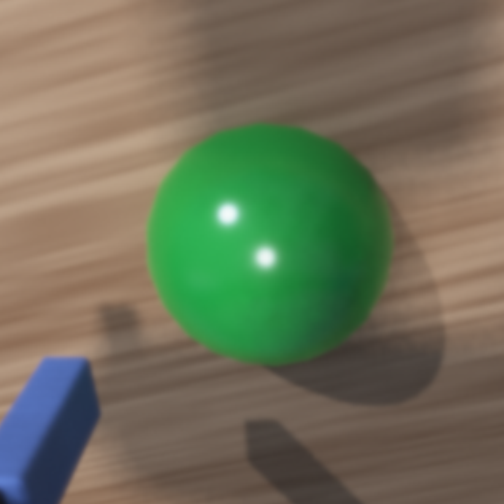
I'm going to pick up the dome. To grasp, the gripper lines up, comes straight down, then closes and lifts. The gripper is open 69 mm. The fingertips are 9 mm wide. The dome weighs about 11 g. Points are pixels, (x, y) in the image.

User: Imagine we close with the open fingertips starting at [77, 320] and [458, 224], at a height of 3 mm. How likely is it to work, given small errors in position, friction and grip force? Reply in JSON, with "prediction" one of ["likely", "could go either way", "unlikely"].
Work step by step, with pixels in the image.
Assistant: Way in: clear.
The fingers overlap it by 18 mm from their tips.
Width at the pads: 40 mm
Once gripped, the pads press on it about 15° from head-on.
Weight: about 11 g
Center of mass: [268, 264], 4 mm horizontally from the middle of where it's gripped
The pads can hold that.
Answer: {"prediction": "likely"}
